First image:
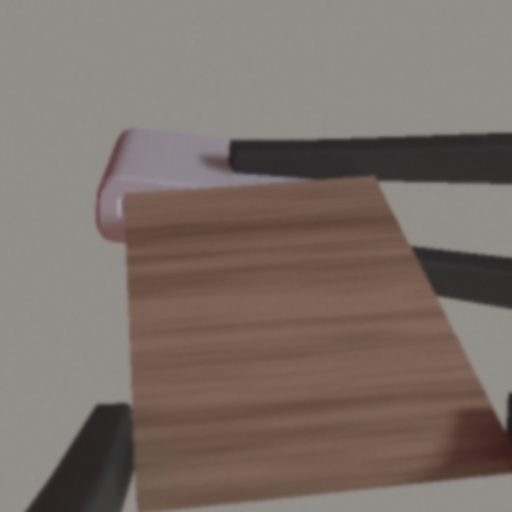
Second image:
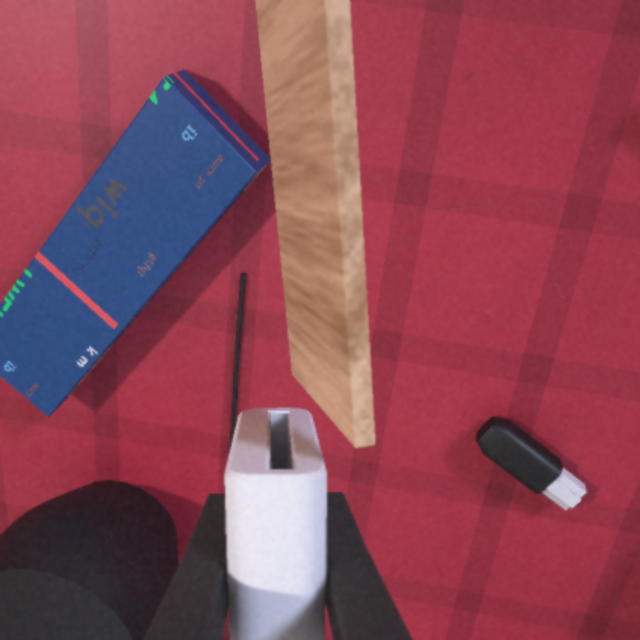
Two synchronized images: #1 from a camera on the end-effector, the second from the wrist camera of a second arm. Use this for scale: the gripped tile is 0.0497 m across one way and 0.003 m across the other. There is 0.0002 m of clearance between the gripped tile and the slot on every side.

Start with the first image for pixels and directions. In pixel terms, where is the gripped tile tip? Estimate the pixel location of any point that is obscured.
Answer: x=251, y=191

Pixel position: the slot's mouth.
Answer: x=244, y=222

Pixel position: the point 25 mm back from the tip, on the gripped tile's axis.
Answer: x=265, y=245

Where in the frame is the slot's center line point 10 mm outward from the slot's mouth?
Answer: x=244, y=238

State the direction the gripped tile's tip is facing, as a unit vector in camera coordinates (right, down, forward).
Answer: [-0.17, -0.59, 0.79]

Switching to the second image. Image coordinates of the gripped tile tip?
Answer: x=327, y=404

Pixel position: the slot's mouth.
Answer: x=279, y=435

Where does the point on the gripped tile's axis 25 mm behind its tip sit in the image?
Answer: x=314, y=251

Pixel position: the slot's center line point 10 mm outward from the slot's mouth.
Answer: x=279, y=376

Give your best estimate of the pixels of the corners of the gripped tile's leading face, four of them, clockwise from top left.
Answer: x=292, y=375, x=306, y=373, x=375, y=445, x=355, y=448

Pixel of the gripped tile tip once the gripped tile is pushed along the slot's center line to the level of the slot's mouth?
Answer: x=327, y=435

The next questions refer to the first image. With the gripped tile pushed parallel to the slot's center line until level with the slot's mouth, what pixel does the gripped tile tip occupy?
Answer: x=250, y=183

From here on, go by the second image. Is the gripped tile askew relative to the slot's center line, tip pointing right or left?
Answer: Right

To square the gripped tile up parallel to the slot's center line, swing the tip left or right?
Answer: Left

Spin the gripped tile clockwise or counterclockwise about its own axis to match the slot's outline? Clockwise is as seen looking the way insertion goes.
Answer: Clockwise

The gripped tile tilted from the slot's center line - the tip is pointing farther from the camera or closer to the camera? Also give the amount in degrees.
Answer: 6 degrees farther

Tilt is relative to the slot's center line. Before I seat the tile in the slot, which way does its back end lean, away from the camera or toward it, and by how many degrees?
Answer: Toward the camera, by 6 degrees.

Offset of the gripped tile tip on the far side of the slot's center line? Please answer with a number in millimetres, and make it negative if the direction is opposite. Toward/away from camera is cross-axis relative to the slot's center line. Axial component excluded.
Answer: -0.3

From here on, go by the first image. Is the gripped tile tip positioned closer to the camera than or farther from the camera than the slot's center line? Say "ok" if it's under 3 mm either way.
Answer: Closer

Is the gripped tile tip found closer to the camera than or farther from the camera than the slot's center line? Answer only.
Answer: Closer
